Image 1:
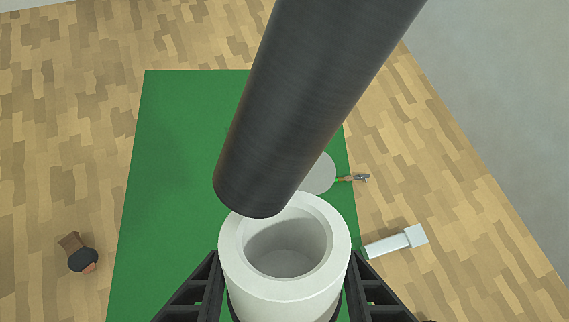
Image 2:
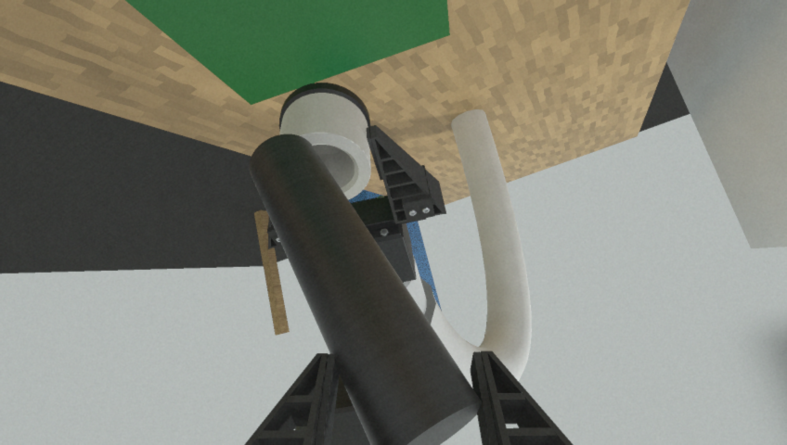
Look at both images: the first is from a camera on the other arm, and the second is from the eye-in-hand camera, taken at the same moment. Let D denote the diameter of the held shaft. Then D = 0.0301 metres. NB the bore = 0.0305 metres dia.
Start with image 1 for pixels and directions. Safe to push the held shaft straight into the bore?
Not yet. Tilt the held shaft's rear end 23° to the left and 6° further from the camera, pivoting on its tip. Shift the held shaft 10.9 mm to the right and 17.6 mm nearer to the camera. Then push it straight in.
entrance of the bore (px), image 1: x=284, y=234
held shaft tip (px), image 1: x=251, y=184
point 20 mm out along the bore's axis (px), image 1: x=284, y=194
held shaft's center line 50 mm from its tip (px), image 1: x=311, y=69
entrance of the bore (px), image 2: x=323, y=172
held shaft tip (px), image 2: x=284, y=163
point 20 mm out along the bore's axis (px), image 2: x=322, y=201
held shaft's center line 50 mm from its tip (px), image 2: x=325, y=239
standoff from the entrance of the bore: 8.4 mm
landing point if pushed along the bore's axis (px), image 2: x=285, y=151
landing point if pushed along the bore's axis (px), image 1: x=253, y=200
